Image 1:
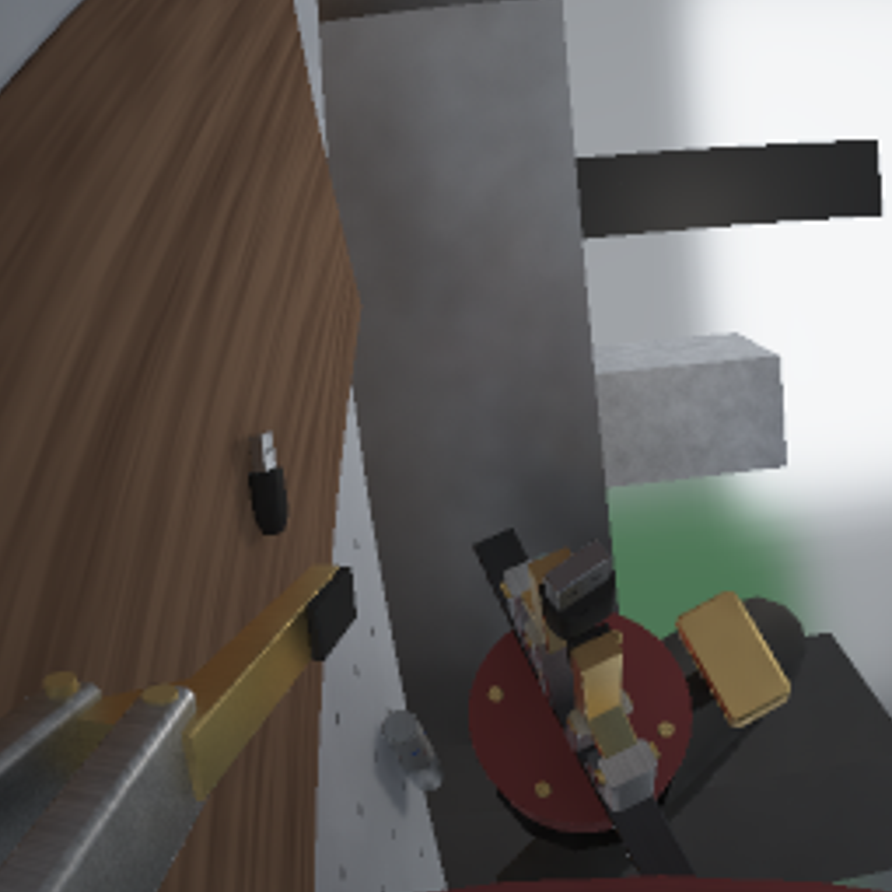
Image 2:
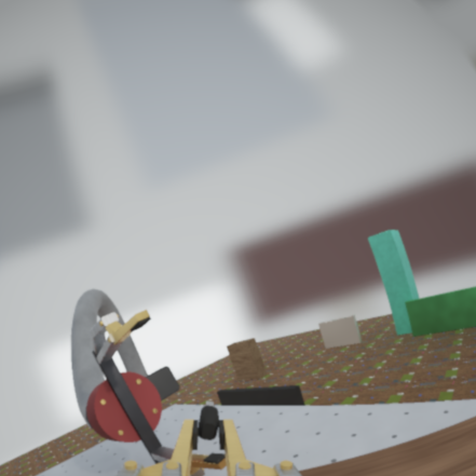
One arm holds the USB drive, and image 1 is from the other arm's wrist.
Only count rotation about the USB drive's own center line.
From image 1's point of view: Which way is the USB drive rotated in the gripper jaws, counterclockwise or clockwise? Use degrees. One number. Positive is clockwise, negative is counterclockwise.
-10

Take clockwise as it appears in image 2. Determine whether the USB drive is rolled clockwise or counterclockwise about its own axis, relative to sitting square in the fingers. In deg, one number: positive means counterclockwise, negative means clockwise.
-10

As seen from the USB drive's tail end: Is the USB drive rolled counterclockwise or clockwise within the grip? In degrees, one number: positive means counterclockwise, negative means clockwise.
-10
